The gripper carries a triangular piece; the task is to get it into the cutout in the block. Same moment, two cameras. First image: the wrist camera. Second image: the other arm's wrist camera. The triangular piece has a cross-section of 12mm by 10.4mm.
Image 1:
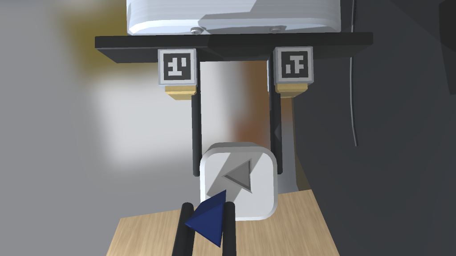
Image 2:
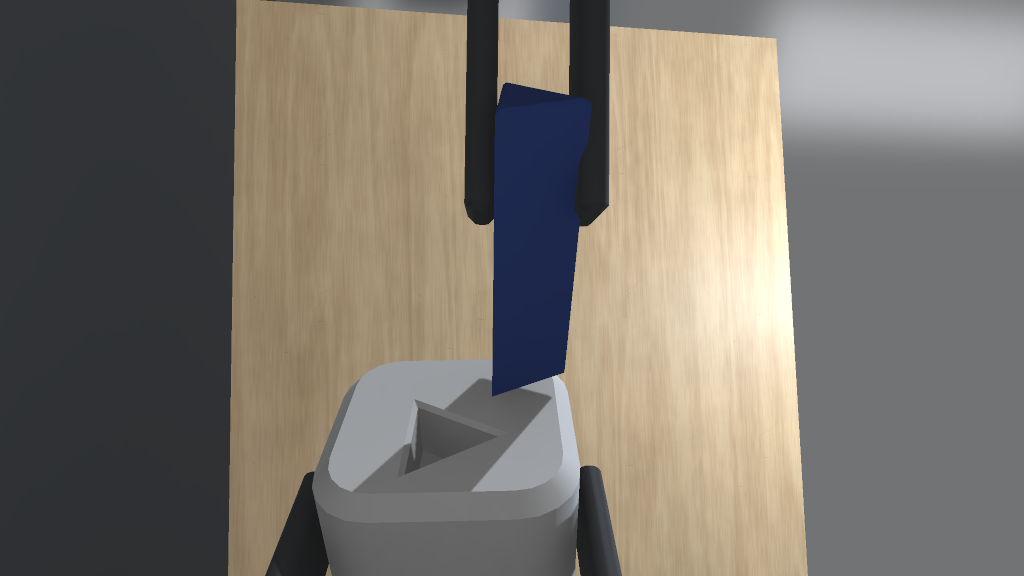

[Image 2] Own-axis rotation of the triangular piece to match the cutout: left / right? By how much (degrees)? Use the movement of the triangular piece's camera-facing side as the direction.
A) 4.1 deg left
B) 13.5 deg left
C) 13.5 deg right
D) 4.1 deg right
D
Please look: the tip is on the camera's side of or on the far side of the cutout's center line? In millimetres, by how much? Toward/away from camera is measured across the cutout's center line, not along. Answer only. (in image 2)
Far side, 10.2 mm
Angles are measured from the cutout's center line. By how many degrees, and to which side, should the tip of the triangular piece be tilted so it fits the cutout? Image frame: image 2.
1.8° to the right
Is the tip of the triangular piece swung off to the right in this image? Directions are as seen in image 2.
No.
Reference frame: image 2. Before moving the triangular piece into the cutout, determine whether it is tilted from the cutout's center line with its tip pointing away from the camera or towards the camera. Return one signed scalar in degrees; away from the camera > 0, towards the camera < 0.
7.6
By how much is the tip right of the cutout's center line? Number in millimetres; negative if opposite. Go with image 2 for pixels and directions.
11.5
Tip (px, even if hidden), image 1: x=217, y=202
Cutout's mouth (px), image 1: x=241, y=176
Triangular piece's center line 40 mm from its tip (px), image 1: x=209, y=224
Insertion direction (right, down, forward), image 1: [-0.02, 0.00, 1.00]
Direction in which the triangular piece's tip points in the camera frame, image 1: [0.02, 0.13, 0.99]
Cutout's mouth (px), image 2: x=440, y=434
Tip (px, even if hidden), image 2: x=518, y=372
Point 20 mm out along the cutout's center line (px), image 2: x=428, y=304
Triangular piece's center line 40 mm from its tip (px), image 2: x=529, y=106
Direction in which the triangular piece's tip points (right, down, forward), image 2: [-0.03, 0.83, 0.56]
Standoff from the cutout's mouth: 2.3 mm
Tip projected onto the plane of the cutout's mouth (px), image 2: x=518, y=385
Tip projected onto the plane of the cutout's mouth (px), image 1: x=217, y=201
